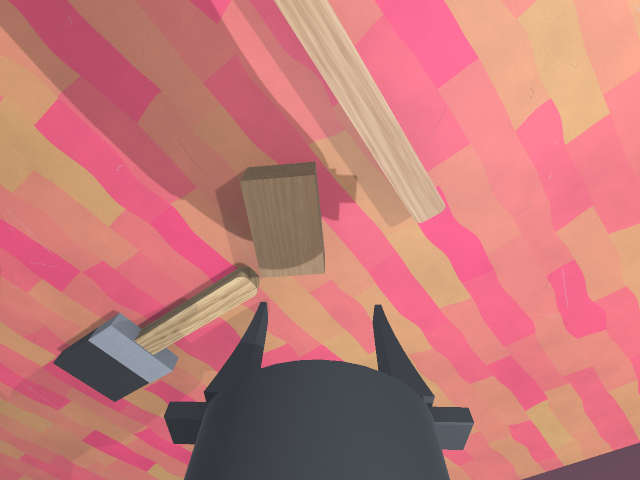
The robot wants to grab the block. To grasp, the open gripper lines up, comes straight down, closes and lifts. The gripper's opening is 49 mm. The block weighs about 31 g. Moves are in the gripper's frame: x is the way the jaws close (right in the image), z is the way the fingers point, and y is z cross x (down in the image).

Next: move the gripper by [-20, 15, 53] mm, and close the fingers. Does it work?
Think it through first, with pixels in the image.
Open fingertips: [249, 268] and [328, 270]
Their height above the table: 16 mm
Way in: clear.
The fingers overlap it by 5 mm from their tips.
Width at the pads: 38 mm
Once gripped, the pads press on it head-on.
Weight: about 31 g
Center of mass: [287, 221], 29 mm horizontally from the middle of where it's gripped
The pads can hold that.
Answer: Yes.

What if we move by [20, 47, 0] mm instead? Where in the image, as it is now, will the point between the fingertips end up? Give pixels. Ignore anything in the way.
[356, 379]

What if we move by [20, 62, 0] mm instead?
[355, 397]

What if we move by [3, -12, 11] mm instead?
[327, 276]

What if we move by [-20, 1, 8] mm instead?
[279, 301]
